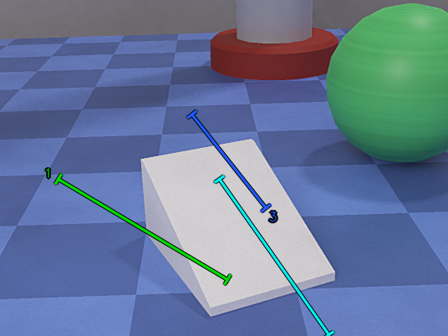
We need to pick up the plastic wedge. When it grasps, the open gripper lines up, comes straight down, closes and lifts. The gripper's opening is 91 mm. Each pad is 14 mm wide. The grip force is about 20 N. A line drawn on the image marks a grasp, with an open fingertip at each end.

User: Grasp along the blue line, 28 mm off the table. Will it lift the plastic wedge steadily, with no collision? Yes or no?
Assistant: No
